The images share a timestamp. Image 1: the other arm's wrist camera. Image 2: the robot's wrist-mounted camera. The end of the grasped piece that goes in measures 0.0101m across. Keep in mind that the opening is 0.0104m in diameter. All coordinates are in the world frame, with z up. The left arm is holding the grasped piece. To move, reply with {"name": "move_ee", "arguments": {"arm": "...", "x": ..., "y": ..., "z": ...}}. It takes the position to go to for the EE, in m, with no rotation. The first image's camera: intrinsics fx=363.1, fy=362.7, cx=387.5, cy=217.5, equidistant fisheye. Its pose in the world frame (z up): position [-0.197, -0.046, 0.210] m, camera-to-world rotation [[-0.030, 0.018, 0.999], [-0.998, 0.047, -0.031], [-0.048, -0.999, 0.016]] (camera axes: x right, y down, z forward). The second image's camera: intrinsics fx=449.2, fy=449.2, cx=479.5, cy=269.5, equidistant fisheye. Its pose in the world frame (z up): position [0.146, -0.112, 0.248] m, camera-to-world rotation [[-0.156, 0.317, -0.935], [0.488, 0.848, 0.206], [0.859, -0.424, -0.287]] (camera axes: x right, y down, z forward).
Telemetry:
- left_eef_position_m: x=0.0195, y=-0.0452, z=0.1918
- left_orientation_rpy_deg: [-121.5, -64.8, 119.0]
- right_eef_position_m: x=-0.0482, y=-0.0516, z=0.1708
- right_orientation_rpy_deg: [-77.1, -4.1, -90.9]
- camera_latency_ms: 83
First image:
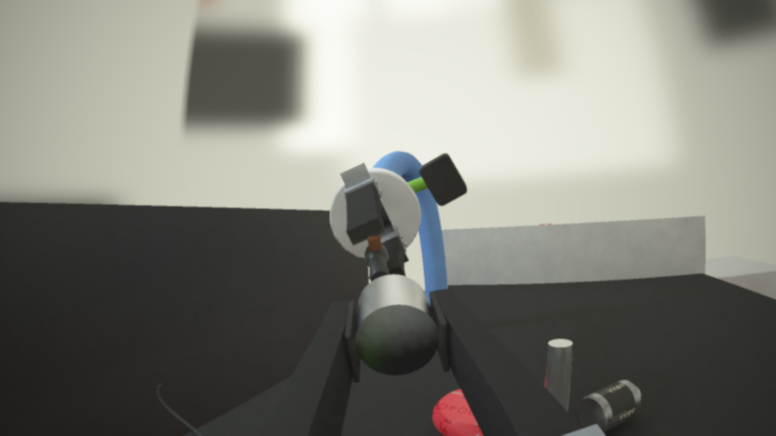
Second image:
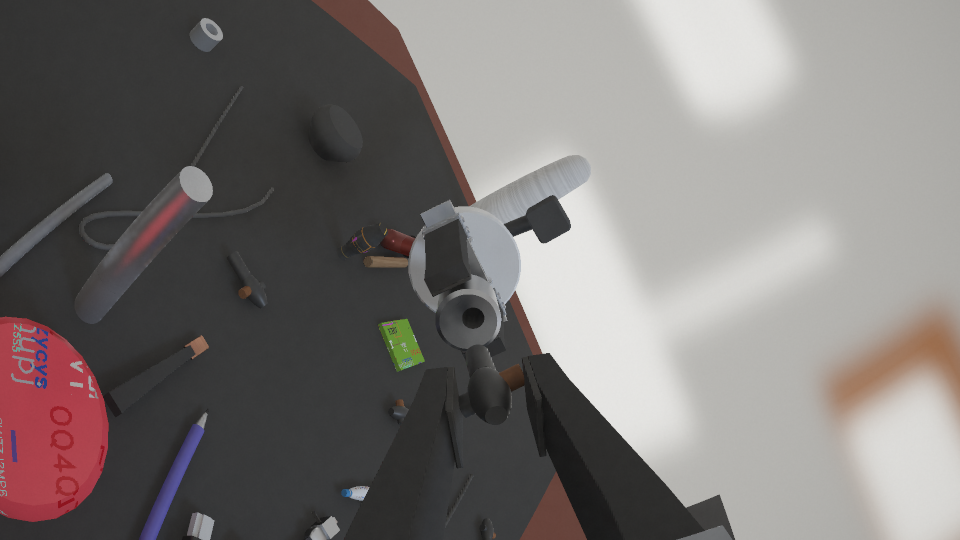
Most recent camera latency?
83 ms
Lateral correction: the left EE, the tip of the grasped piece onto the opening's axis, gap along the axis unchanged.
{"name": "move_ee", "arguments": {"arm": "left", "x": 0.0190, "y": -0.0507, "z": 0.1938}}
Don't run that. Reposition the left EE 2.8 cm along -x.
{"name": "move_ee", "arguments": {"arm": "left", "x": -0.0085, "y": -0.0452, "z": 0.1918}}
